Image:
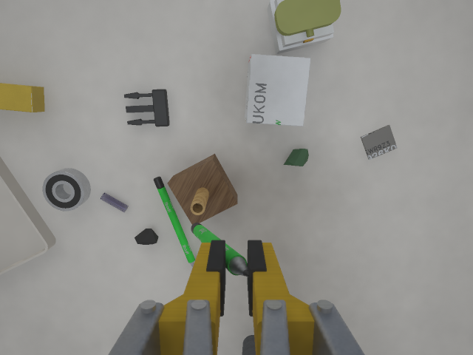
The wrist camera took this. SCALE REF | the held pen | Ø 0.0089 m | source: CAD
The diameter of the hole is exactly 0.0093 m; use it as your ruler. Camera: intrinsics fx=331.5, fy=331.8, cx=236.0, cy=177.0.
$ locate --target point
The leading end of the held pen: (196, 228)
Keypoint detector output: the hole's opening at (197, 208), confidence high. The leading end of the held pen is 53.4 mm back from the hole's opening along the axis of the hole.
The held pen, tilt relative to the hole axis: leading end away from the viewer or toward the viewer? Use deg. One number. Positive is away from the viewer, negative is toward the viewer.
+18

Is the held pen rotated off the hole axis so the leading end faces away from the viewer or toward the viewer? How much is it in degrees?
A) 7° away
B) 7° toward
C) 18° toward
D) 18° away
D

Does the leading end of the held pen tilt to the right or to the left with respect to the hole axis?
Left

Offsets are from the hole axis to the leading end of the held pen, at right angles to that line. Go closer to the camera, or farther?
Farther.

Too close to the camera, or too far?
Too close.
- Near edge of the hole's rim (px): (199, 203)
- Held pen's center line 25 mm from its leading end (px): (202, 233)
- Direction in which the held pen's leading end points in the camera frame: [-0.28, 0.00, 0.96]
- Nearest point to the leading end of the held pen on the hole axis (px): (189, 231)
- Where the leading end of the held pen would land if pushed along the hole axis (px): (203, 205)
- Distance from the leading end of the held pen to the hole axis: 5.9 mm
